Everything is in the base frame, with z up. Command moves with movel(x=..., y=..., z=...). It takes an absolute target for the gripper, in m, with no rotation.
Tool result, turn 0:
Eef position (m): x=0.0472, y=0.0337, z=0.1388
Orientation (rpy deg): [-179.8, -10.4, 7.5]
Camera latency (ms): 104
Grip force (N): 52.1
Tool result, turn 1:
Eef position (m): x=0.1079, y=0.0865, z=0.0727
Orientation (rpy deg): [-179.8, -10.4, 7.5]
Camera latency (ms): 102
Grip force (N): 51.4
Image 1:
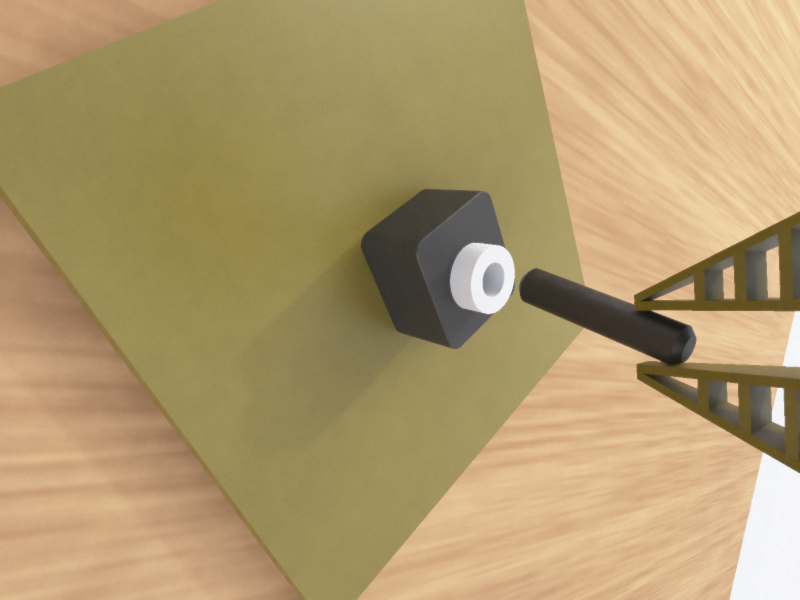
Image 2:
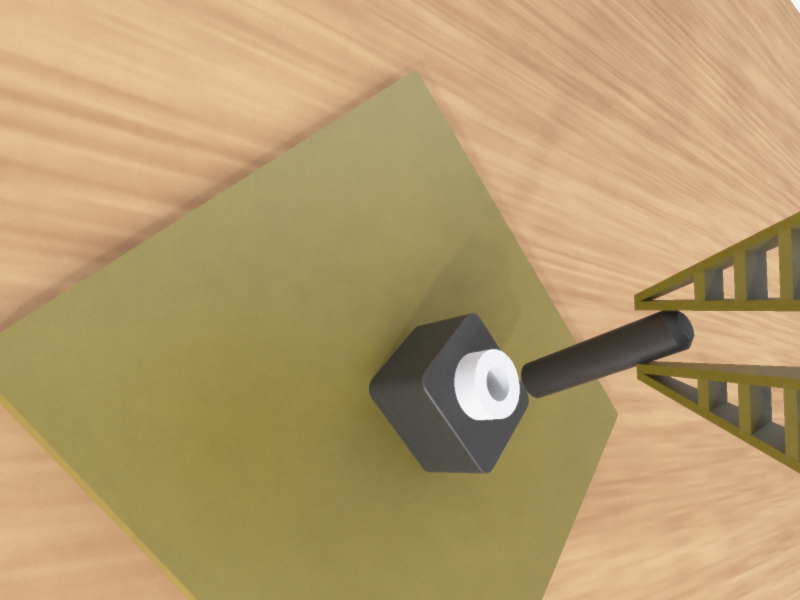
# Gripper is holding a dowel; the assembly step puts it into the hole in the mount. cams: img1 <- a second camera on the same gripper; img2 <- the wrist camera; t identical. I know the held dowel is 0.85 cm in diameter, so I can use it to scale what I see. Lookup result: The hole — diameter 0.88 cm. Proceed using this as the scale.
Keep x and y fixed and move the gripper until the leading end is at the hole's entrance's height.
movel(x=0.1079, y=0.0865, z=0.0633)
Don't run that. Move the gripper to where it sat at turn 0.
movel(x=0.0472, y=0.0337, z=0.1388)
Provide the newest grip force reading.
51.4 N
